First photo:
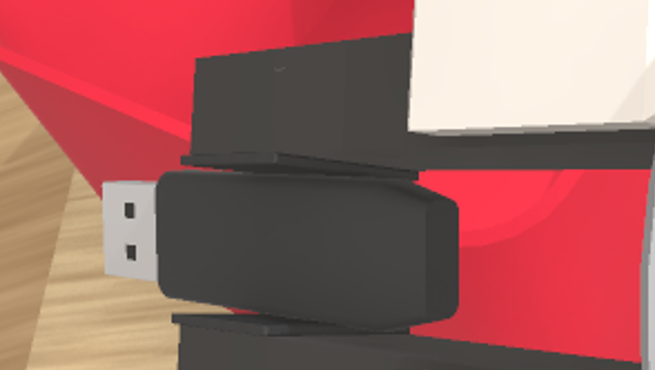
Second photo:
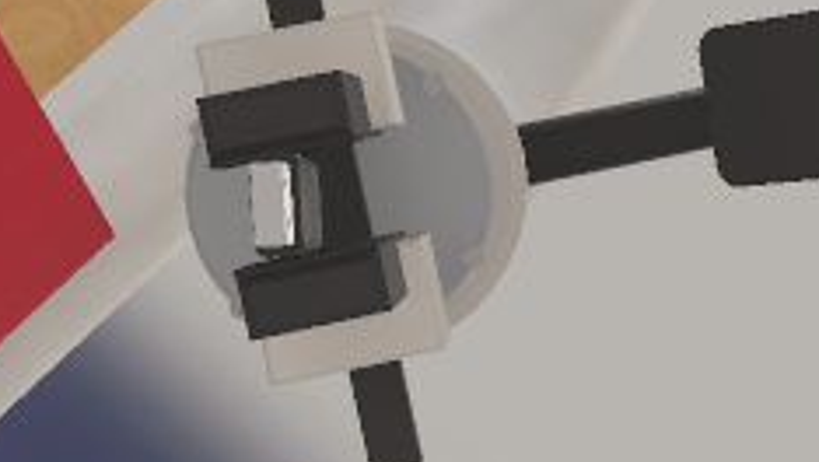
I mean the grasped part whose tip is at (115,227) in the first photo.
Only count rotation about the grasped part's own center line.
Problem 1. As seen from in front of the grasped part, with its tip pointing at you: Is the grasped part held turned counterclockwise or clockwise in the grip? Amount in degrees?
clockwise, 8°
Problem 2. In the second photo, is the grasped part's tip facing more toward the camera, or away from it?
toward
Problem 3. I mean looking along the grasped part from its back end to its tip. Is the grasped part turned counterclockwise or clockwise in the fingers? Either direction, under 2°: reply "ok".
counterclockwise
